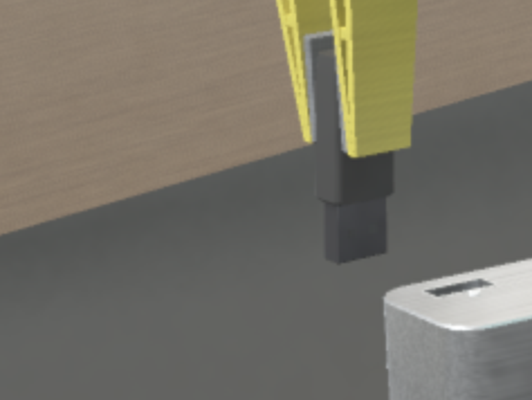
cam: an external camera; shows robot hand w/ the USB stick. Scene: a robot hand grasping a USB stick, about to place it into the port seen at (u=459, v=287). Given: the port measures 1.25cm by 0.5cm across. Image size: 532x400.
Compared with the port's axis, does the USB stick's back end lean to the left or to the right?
right
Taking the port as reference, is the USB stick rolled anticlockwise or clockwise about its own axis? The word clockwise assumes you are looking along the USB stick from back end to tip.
anticlockwise
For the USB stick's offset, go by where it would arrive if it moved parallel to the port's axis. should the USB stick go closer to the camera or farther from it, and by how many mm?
closer to the camera, 23.9 mm
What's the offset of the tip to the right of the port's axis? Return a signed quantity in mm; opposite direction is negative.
-19.0
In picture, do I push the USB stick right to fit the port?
Yes
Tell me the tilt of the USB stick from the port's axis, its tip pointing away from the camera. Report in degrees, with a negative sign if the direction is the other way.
2.3
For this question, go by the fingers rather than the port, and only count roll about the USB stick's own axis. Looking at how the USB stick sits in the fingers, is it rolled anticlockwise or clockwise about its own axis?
anticlockwise
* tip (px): (355, 256)
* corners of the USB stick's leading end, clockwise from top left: (324, 259), (373, 247), (387, 253), (338, 264)
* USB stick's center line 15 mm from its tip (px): (355, 181)
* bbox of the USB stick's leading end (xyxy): [324, 247, 387, 264]
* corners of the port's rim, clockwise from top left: (423, 291), (480, 278), (495, 284), (437, 297)
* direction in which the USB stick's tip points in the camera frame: [0.03, 0.98, 0.20]
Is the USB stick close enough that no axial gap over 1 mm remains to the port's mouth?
yes
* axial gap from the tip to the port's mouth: 0.4 mm
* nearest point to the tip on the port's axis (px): (459, 285)
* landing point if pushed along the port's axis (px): (356, 258)
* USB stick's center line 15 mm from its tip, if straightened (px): (351, 180)
